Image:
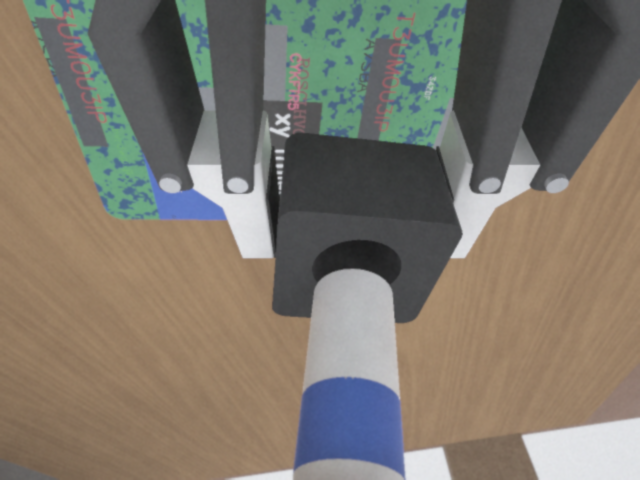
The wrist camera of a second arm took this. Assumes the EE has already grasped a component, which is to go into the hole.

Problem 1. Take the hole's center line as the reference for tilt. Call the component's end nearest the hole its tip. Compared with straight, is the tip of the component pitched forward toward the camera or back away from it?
The tip is pitched back away from the camera.
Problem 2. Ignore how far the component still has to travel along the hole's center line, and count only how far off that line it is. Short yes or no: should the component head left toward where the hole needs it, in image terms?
No
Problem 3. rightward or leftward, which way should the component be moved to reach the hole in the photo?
rightward
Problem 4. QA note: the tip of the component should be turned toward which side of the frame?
Left
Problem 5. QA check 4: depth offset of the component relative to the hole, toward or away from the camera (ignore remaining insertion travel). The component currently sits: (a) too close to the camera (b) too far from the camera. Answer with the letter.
b
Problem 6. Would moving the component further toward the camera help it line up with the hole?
Yes
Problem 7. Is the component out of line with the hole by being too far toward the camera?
No
